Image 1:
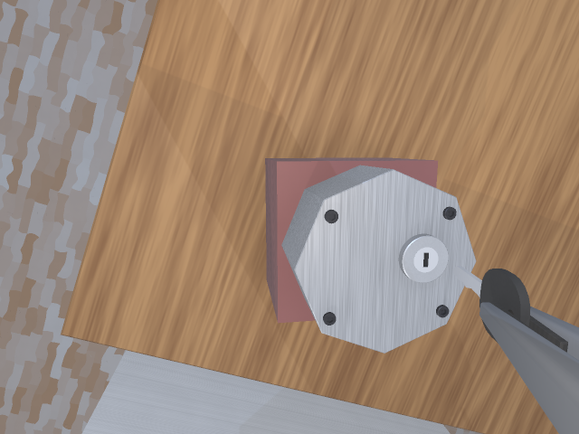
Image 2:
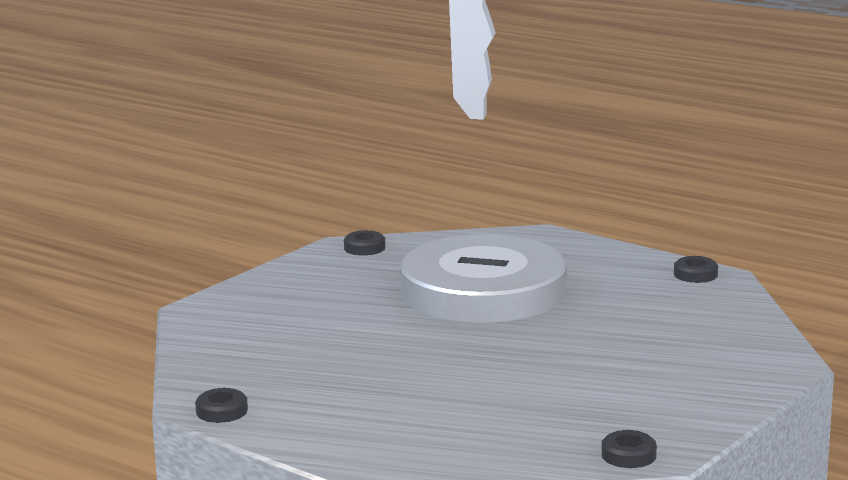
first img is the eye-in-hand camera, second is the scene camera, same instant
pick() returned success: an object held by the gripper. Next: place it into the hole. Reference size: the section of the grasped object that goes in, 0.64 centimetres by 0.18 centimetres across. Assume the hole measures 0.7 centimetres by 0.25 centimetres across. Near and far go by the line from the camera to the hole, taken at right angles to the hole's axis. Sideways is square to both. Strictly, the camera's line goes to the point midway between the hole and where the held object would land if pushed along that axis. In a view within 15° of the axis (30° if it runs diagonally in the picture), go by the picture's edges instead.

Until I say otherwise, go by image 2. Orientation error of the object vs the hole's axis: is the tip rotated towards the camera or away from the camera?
Away
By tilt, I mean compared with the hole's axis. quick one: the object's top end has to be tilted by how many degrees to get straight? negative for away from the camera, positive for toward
-8°
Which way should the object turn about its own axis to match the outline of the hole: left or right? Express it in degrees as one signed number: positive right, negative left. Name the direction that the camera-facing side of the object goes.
0
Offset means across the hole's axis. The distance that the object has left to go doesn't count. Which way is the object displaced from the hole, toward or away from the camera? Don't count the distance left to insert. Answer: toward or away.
away
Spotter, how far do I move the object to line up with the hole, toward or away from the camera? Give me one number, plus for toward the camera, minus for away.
+2.4 mm
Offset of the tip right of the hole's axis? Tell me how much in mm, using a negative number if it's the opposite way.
-0.5
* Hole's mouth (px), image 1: (426, 259)
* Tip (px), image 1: (455, 271)
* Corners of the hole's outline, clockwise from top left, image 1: (423, 252), (428, 252), (428, 266), (423, 267)
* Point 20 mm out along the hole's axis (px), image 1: (449, 273)
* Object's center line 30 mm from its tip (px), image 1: (493, 299)
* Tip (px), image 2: (478, 116)
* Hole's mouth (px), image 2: (483, 261)
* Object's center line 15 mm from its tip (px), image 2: (474, 13)
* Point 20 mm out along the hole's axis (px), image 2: (482, 124)
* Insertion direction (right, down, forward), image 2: [0.02, 0.94, 0.35]
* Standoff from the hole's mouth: 20.4 mm
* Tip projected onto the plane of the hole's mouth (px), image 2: (479, 255)
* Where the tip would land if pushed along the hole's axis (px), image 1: (430, 257)
